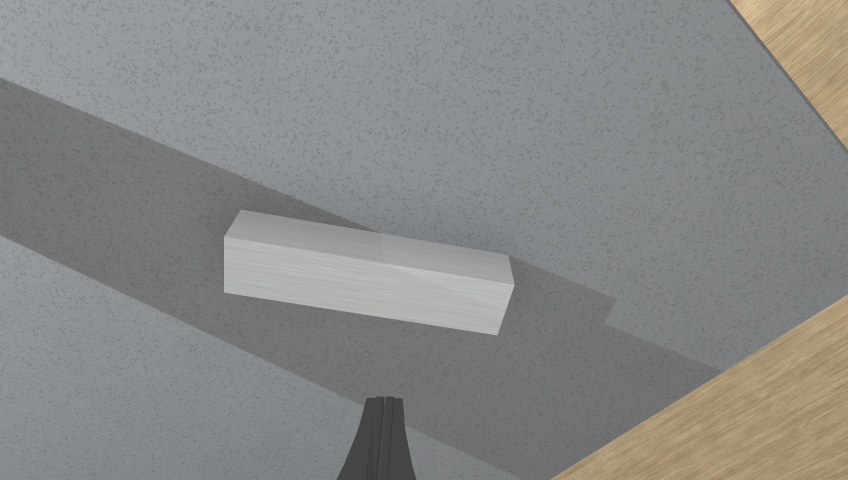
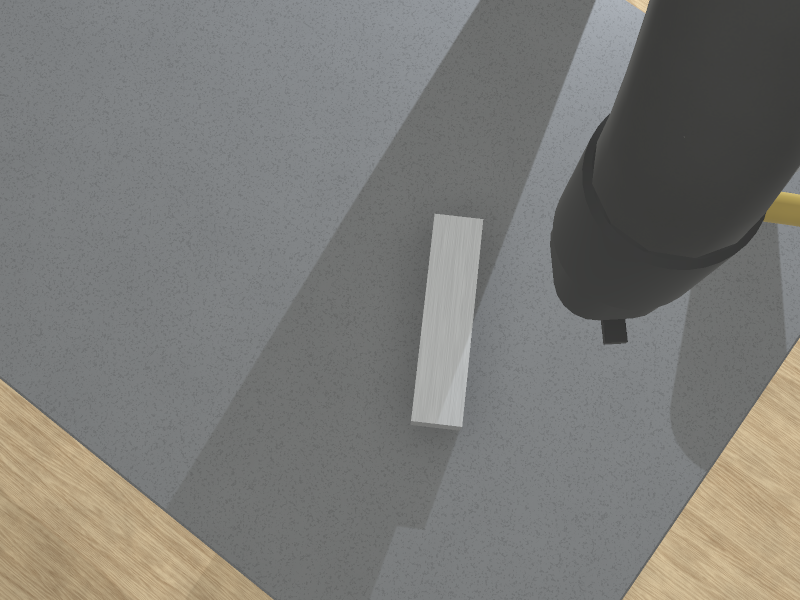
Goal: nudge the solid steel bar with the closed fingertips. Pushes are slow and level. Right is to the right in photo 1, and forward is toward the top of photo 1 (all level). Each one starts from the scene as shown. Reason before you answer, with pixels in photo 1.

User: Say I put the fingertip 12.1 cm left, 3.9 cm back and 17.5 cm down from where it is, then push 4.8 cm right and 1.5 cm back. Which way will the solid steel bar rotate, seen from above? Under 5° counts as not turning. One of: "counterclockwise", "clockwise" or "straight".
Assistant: Center of mass: (370, 273)
Path: (200, 218) to (286, 241)
The line of the push goes through the center of mass.
That leaves almost no lever to turn it.
Answer: straight

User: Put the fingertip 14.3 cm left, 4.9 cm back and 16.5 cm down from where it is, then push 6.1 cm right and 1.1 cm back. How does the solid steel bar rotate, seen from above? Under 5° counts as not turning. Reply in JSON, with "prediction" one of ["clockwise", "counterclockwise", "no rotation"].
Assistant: Center of mass: (370, 273)
Path: (159, 241) to (268, 257)
The line of the push goes through the center of mass.
That leaves almost no lever to turn it.
Answer: {"prediction": "no rotation"}
